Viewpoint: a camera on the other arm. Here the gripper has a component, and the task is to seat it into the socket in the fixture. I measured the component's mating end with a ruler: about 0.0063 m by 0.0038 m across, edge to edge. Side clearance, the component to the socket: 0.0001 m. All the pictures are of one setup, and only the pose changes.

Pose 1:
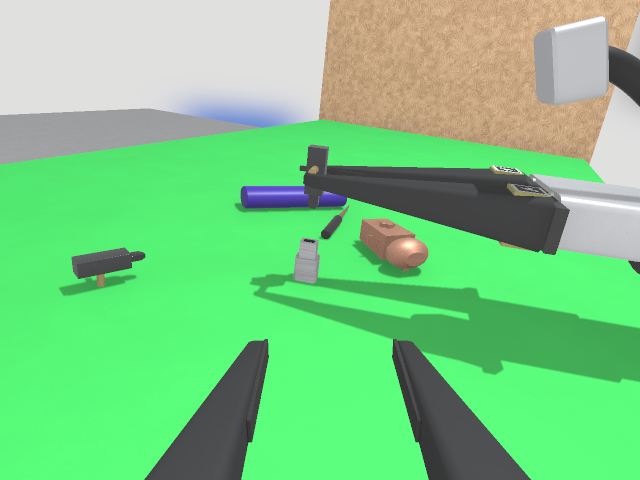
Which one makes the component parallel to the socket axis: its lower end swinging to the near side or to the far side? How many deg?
0 degrees
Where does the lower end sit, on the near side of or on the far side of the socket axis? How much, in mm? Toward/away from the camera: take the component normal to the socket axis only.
0 mm
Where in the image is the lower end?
[312, 208]
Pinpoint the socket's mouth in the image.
[309, 240]

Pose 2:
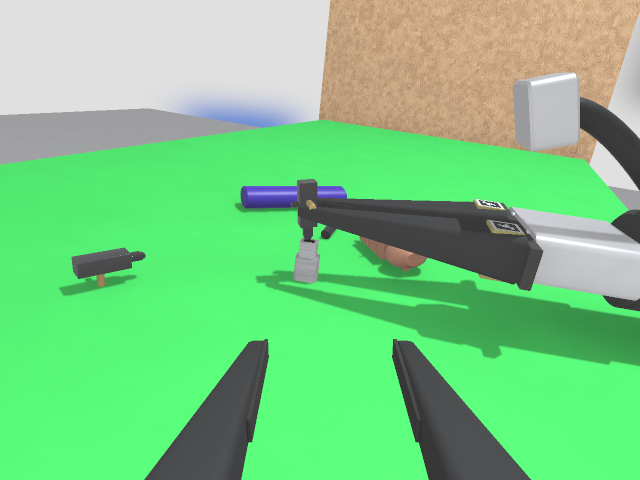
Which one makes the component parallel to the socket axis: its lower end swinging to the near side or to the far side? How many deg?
Near side, 1 degree
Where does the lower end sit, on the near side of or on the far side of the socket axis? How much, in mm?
Far side, 2 mm
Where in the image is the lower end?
[307, 239]
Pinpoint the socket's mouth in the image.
[309, 240]

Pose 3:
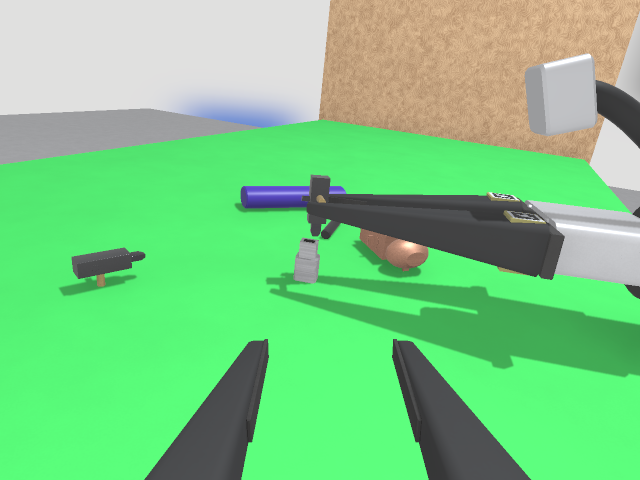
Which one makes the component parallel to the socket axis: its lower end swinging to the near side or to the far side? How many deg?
Far side, 3 degrees
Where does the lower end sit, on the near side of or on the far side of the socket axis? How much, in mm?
Near side, 1 mm
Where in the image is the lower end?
[314, 236]
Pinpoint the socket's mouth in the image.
[309, 240]

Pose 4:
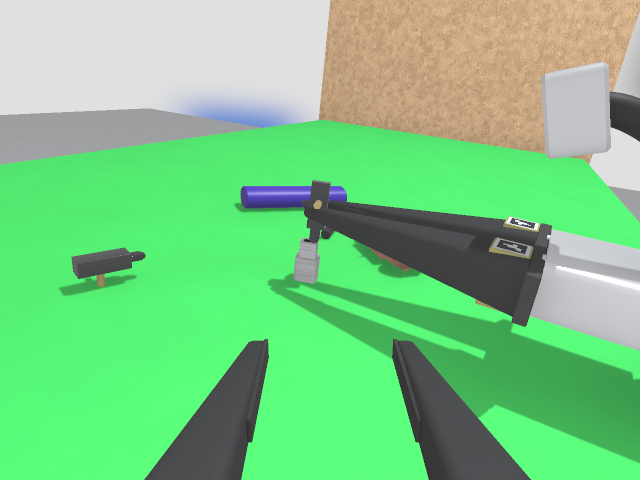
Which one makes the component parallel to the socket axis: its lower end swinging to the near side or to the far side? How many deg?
Far side, 7 degrees
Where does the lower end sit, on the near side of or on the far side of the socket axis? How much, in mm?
Near side, 7 mm
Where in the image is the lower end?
[313, 242]
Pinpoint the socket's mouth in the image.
[309, 240]

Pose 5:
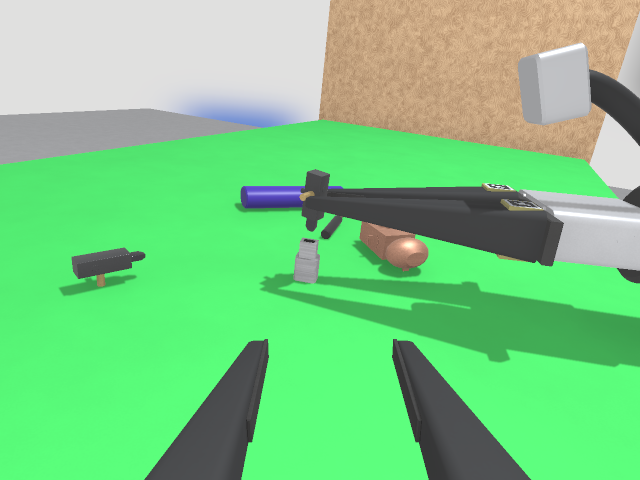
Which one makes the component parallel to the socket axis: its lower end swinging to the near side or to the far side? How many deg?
Near side, 4 degrees
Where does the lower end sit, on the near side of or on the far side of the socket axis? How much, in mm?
0 mm
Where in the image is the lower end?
[310, 230]
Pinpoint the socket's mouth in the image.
[309, 240]

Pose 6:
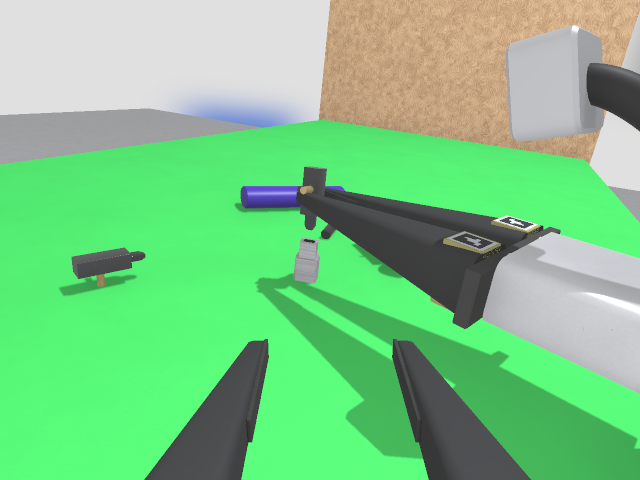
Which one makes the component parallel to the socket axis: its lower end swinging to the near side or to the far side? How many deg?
Far side, 7 degrees
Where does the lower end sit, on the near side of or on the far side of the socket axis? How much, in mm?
Near side, 6 mm
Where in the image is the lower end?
[309, 229]
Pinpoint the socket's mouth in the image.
[309, 240]

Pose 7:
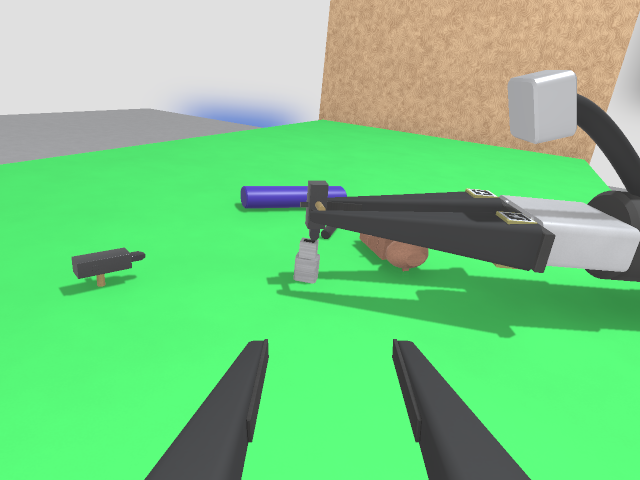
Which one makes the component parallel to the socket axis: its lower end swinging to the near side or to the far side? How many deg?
Near side, 2 degrees
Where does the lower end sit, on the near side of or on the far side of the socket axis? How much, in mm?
Far side, 2 mm
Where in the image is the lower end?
[313, 239]
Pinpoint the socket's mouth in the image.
[309, 240]

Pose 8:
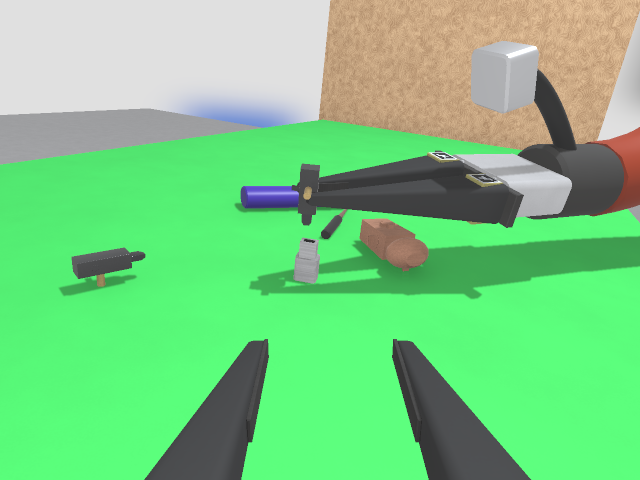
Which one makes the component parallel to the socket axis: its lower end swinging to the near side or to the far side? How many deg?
Near side, 8 degrees
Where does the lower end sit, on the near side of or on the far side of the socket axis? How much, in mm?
Near side, 1 mm
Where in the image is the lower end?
[306, 224]
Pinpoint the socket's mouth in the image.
[309, 240]
